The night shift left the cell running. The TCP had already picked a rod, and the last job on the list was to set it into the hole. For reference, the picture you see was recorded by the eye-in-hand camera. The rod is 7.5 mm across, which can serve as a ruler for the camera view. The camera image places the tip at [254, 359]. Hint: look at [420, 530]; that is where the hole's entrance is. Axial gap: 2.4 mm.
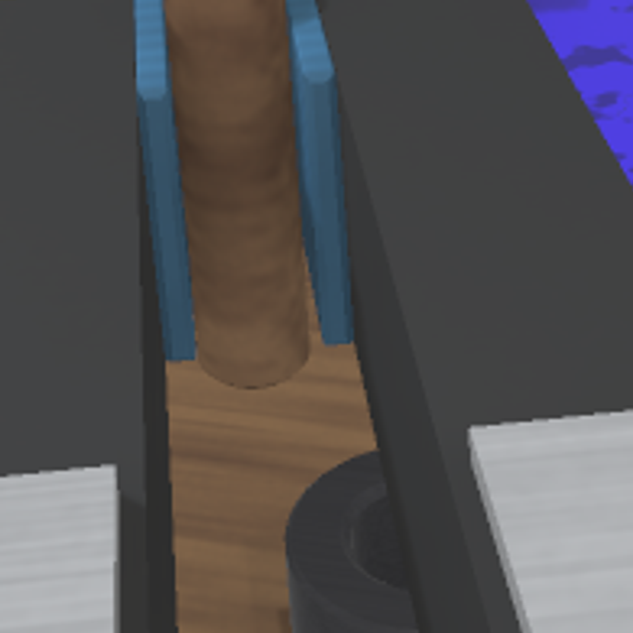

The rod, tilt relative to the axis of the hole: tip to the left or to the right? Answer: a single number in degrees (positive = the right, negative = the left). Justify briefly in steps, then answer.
Tip at [254, 359]
20 mm back along its center line: [232, 94]
If it were straight, that would be at [231, 95]
The difference has a component of 1.4 px to the right
At about 15.83 px/mm, that's 1.4 / 15.83 = 0.1 mm
Its rear end leans asin(0.1 / 20) = 0° that way
Final answer: 0
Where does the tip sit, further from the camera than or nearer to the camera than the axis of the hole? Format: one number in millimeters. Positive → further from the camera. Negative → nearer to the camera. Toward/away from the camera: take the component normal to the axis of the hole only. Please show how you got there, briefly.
Tip at [254, 359], hole at [420, 530]
Gap along the axis ≈ 2.4 mm
Pushed straight in, it lands at [257, 389]
Its miss has a component of 149.5 px further from the camera
Scale that way ≈ 10.47 px/mm
Offset = 149.5 / 10.47 = 14.3 mm
Final answer: 14.3
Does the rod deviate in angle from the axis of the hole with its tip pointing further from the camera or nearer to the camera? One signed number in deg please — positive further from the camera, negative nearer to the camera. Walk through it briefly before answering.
If it were straight, the rod would be seen about 54° from end-on
It's seen about 54° from end-on
Its rear end leans 54 - 54 = 0°
Final answer: 0
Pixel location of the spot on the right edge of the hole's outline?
[492, 526]
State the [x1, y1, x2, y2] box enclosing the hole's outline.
[349, 482, 493, 582]
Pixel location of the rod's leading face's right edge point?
[300, 357]
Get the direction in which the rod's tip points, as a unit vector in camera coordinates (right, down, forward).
[0.08, 0.93, 0.35]
